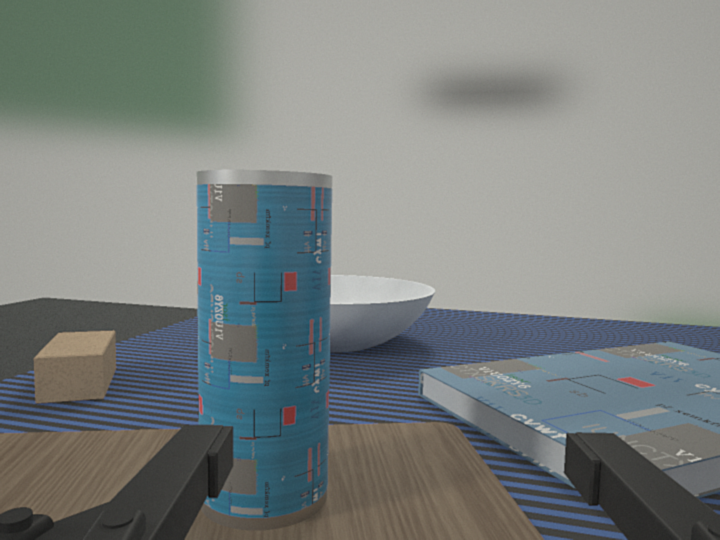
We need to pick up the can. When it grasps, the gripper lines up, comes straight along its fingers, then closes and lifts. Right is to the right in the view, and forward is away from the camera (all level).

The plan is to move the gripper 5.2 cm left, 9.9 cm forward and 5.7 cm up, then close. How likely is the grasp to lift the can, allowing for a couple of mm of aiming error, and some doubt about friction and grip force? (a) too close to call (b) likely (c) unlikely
a

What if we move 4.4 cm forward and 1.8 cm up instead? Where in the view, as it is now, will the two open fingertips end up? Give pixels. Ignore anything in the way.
(265, 328) and (513, 333)

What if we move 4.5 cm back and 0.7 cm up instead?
(166, 526) and (675, 536)

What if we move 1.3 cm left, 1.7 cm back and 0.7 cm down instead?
(151, 511) and (528, 518)

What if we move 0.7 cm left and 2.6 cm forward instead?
(230, 407) and (505, 412)
